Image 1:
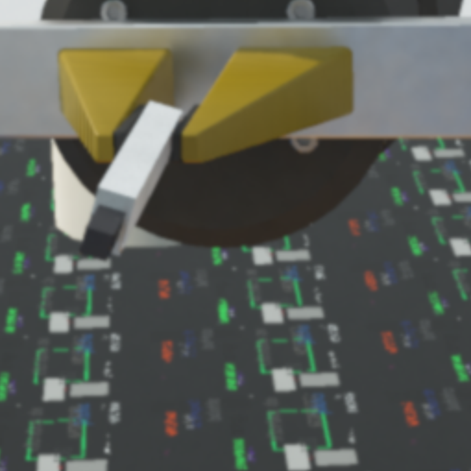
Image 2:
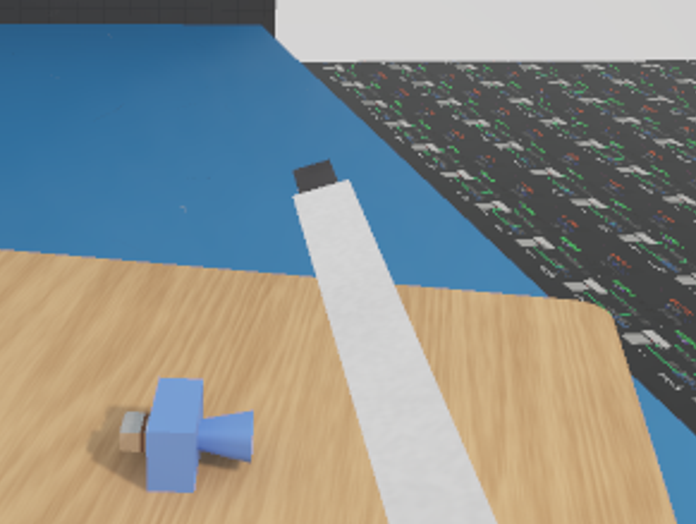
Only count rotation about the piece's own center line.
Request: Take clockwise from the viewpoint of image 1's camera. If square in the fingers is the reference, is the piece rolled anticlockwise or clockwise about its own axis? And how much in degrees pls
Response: 18 degrees clockwise
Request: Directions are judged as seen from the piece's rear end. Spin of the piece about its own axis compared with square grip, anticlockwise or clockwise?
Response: anticlockwise
